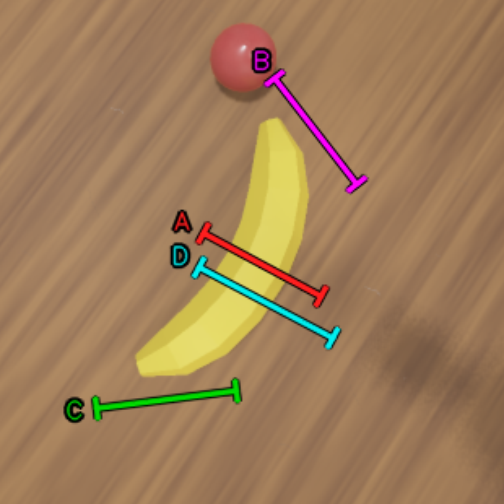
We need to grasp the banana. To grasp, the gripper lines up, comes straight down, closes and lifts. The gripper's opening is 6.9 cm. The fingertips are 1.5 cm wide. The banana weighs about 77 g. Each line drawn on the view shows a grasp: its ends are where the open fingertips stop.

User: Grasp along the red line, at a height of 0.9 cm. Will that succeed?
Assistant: Yes.
